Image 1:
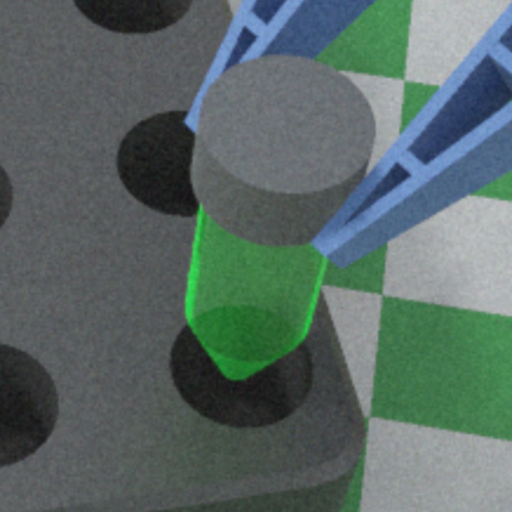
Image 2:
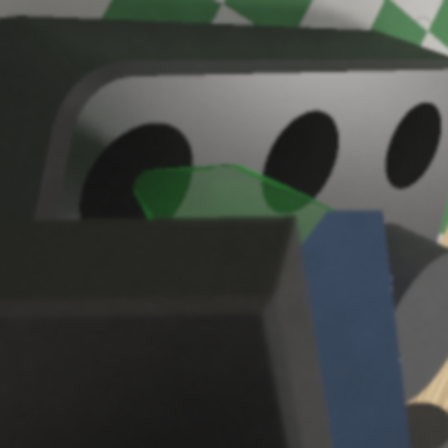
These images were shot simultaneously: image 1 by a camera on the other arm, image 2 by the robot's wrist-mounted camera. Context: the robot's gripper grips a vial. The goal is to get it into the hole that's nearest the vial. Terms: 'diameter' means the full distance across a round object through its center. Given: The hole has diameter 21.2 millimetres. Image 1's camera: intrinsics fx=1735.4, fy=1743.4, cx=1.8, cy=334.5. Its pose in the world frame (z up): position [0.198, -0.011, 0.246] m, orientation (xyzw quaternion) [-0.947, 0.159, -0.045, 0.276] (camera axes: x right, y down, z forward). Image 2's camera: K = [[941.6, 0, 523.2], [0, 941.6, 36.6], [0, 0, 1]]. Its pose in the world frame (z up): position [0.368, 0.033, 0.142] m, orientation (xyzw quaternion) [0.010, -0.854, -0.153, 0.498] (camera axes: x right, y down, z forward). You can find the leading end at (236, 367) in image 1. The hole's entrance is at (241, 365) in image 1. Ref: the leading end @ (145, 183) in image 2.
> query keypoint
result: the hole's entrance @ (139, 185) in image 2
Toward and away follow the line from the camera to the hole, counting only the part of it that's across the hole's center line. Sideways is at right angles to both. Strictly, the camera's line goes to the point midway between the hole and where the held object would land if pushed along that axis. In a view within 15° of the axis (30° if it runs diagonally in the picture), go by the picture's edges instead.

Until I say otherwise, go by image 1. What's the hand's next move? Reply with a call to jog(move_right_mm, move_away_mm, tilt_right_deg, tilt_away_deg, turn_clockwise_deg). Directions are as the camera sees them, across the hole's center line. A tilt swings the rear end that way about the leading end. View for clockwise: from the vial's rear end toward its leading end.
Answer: jog(0.7, 0.7, 0, 0, 0)
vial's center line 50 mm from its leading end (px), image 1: (280, 154)
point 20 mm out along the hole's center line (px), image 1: (258, 289)
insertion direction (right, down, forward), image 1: [0.00, 0.54, 0.84]
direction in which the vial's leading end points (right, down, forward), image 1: [0.01, 0.53, 0.85]
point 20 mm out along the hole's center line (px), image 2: (228, 231)
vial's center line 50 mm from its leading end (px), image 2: (391, 309)
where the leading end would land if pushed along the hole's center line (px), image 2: (144, 183)
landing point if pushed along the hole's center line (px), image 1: (235, 368)

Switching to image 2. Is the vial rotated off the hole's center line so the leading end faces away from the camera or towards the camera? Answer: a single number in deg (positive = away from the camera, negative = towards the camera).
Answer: -0.1
